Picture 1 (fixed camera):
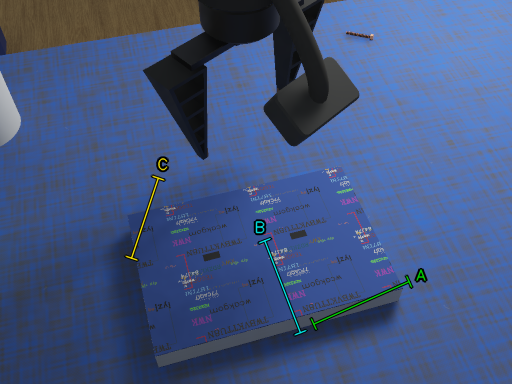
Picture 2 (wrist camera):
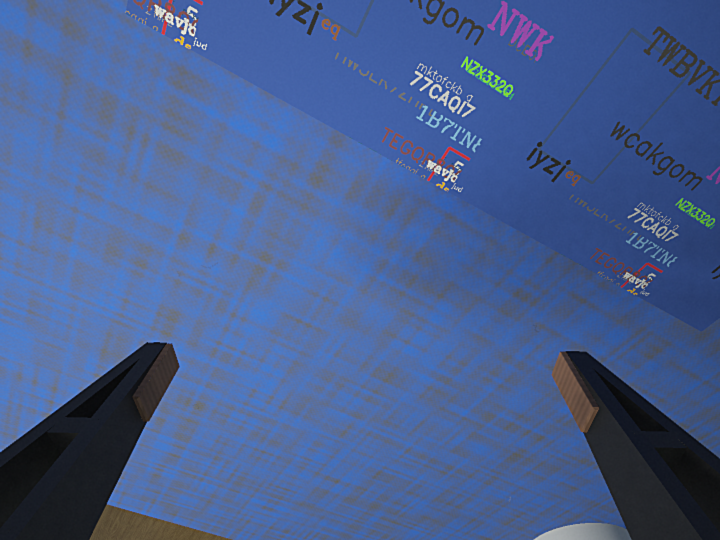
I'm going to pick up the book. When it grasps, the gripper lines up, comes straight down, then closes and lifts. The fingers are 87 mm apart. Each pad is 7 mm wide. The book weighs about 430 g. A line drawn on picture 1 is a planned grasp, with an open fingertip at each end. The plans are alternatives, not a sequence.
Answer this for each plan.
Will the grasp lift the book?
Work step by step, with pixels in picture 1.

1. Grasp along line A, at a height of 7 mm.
Open fingertips: [313, 324] and [409, 281]
Way in: a finger hits the book at [312, 312].
Answer: No

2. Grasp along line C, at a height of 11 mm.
Open fingertips: [131, 258] and [158, 178]
Way in: clear.
The fingers overlap it by 11 mm from their tips.
They meet a corner or a slope.
That's too steep for friction to hold.
Answer: No
